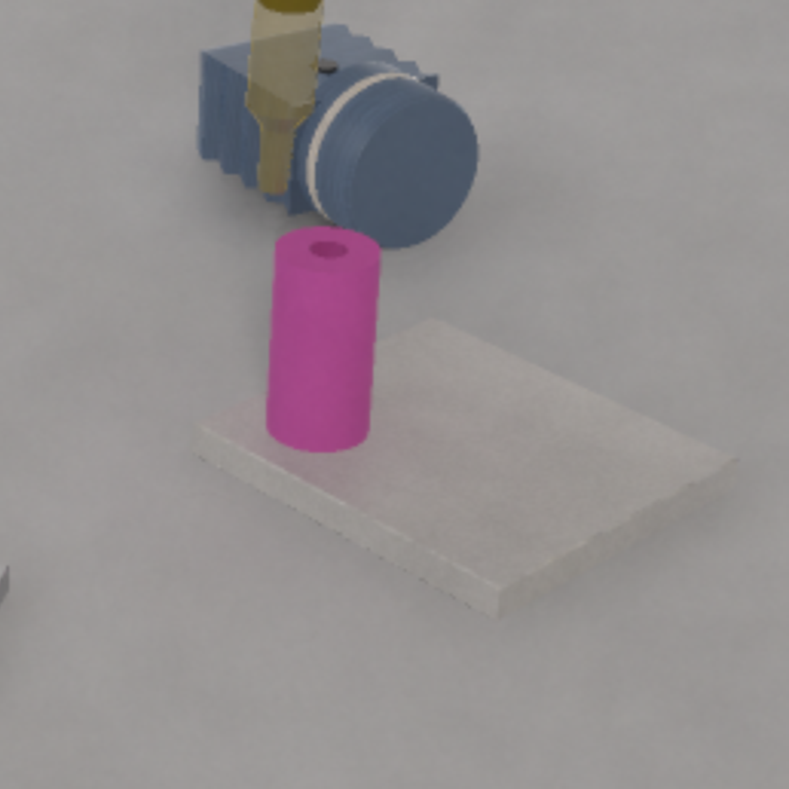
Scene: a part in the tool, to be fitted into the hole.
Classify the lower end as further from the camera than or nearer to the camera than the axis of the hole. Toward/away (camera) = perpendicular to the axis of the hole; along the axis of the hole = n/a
further
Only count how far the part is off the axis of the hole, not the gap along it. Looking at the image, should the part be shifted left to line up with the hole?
No
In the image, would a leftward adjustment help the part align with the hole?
No
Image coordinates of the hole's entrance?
(328, 249)
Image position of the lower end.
(272, 188)
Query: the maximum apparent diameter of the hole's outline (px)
39 px
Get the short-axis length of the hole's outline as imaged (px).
17 px
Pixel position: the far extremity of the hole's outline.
(328, 241)
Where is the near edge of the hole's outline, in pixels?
(327, 258)
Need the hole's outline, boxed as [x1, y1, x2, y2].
[308, 241, 347, 258]
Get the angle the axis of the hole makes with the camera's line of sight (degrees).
64.5°
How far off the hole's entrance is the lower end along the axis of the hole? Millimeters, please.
6.1 mm
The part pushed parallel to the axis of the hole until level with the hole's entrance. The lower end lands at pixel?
(270, 228)
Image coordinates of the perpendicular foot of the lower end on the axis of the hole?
(330, 209)
